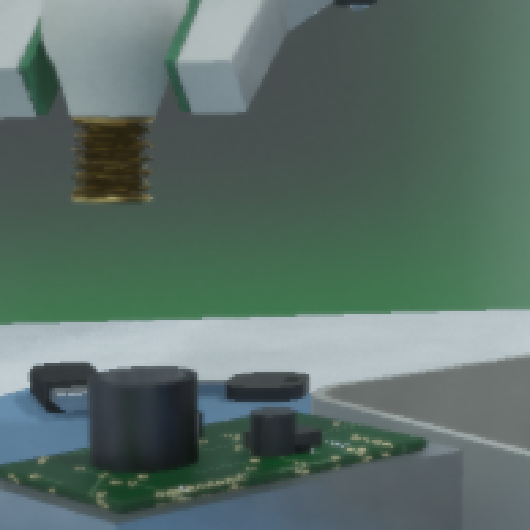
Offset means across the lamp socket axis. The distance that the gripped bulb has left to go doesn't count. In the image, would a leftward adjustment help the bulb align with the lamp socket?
No
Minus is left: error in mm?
-4.4 mm
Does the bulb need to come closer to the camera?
No.
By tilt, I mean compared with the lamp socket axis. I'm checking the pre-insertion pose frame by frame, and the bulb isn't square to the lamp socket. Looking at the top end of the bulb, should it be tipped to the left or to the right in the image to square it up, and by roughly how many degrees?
To the left, about 3°
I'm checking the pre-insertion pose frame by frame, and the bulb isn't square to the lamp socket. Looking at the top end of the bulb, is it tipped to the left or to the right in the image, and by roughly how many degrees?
To the right, about 3°
